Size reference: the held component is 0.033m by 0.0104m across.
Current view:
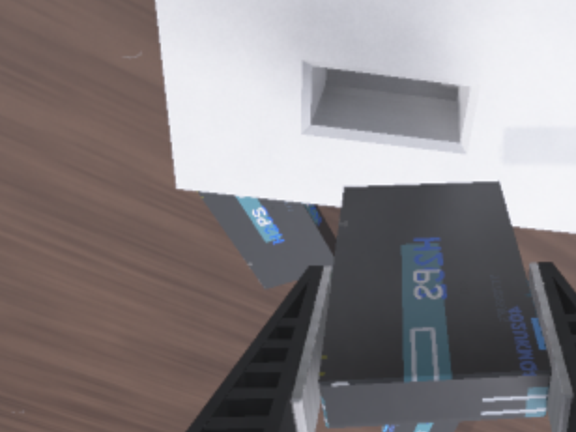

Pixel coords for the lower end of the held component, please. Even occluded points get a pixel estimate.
(422, 202)
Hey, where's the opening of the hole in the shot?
(388, 109)
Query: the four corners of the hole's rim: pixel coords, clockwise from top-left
(310, 68), (471, 89), (460, 146), (308, 128)
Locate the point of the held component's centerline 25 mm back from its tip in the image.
(427, 278)
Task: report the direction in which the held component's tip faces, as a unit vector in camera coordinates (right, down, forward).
[-0.06, -0.55, 0.83]
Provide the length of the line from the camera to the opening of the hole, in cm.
14.9 cm
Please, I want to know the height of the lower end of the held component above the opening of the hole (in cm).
2.62
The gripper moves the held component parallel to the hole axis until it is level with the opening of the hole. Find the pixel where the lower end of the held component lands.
(423, 145)
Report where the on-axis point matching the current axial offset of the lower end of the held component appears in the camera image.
(381, 162)
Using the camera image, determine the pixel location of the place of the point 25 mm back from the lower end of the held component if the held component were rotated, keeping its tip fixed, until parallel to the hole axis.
(420, 278)
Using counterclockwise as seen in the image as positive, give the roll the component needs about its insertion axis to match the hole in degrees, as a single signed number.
-8
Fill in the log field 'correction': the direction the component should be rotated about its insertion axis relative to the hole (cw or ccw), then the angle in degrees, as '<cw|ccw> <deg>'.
cw 8
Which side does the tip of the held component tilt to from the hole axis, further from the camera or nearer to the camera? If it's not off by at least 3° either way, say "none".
none
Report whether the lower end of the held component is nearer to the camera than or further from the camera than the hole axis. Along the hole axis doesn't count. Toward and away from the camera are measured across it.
further
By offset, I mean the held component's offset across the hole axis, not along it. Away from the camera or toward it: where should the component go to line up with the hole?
Toward it
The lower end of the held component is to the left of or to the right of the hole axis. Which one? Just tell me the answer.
right
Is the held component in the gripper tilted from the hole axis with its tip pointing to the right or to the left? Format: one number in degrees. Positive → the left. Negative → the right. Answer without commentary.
3
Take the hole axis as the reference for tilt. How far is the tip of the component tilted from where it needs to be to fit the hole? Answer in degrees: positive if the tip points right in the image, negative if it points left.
-3°
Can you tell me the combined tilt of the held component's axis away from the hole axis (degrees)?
3
